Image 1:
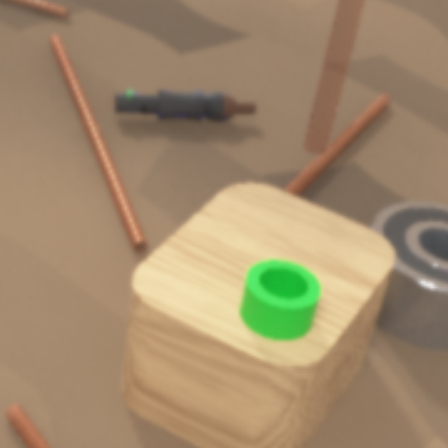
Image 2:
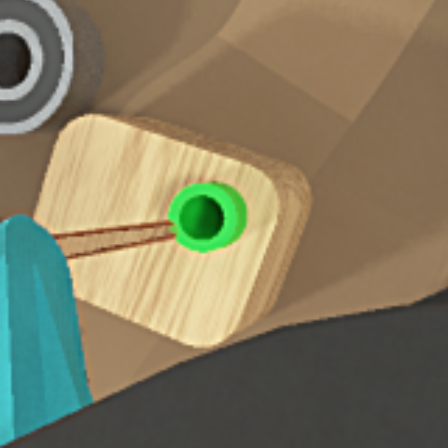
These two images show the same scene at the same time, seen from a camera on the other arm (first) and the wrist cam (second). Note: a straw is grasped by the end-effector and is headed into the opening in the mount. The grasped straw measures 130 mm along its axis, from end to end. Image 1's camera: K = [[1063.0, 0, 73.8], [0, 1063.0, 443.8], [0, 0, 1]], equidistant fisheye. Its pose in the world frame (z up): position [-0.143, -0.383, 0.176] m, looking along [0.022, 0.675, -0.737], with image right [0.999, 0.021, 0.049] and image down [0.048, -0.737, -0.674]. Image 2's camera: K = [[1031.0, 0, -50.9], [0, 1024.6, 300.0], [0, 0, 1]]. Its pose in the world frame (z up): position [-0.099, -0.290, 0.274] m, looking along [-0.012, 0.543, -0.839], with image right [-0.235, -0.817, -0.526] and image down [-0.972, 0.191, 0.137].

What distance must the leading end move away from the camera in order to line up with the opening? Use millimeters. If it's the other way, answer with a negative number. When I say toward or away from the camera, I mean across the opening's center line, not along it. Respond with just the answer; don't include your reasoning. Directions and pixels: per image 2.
5

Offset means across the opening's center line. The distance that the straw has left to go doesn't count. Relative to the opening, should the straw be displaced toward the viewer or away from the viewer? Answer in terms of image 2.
Away from the viewer

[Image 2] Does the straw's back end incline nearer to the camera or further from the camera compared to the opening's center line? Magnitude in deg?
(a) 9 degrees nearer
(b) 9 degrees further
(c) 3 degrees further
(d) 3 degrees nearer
d

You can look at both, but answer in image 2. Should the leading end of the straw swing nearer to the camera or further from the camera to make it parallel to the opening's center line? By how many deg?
3 degrees nearer
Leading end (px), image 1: [314, 147]
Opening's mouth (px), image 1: [283, 282]
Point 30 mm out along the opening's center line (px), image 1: [310, 161]
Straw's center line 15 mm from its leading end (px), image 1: [332, 79]
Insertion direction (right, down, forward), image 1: [-0.05, 0.67, 0.74]
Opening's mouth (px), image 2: [201, 218]
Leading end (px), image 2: [167, 230]
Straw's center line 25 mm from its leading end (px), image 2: [125, 237]
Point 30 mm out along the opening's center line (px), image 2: [154, 228]
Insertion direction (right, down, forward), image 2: [0.53, -0.14, 0.84]
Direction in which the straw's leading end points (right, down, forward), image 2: [0.48, -0.11, 0.87]
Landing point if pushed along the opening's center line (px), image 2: [222, 217]
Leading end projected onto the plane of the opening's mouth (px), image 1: [281, 297]

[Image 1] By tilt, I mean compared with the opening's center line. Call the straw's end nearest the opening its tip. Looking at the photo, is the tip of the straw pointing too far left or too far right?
It's pointing too far left.

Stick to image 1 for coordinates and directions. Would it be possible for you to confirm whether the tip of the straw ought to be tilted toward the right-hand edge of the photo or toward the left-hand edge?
It ought to be tilted toward the right-hand edge.
